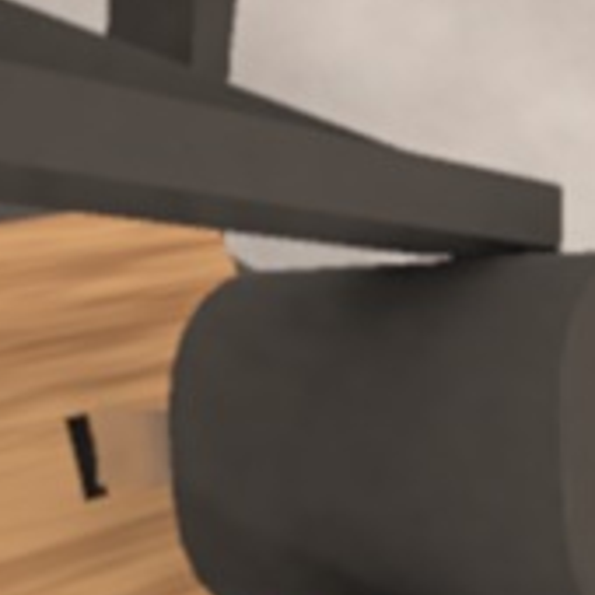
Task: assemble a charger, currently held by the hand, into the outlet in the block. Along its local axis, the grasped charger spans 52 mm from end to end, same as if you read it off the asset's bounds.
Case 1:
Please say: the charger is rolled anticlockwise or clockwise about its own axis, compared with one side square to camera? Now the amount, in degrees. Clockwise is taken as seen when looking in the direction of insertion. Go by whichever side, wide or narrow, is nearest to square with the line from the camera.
6 degrees anticlockwise
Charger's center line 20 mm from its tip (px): [332, 440]
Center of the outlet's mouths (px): [143, 442]
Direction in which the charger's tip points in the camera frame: [-0.80, 0.02, 0.59]

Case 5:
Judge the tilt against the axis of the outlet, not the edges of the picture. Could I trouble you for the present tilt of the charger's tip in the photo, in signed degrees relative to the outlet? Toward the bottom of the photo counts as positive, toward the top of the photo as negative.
-10°

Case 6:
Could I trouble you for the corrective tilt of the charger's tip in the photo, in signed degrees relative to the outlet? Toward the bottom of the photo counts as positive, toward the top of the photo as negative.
+10°
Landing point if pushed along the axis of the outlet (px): [143, 441]

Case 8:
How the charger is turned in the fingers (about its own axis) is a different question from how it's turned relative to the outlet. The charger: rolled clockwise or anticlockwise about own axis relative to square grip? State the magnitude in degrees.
6 degrees anticlockwise
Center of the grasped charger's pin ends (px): [154, 438]

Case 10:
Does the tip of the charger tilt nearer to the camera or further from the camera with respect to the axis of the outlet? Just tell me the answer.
Nearer

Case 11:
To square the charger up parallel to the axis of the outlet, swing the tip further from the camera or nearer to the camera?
Further
